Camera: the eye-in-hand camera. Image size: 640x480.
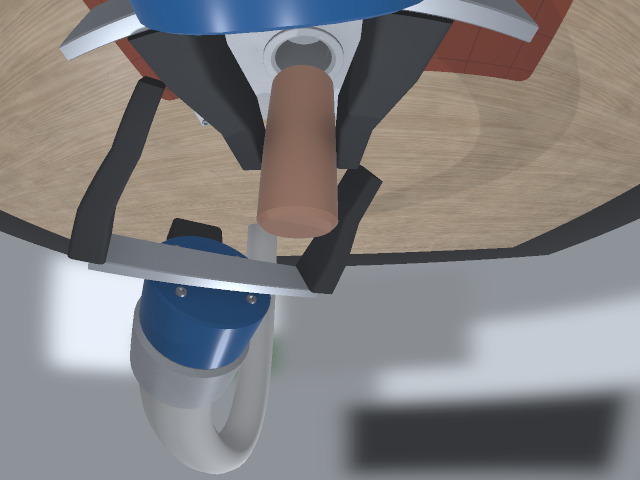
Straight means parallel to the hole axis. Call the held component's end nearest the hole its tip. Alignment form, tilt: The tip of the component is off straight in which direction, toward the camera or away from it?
The tip is off straight by 2.1° away from the camera.
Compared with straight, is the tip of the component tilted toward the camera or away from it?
The tip is tilted 2.1° away from the camera.
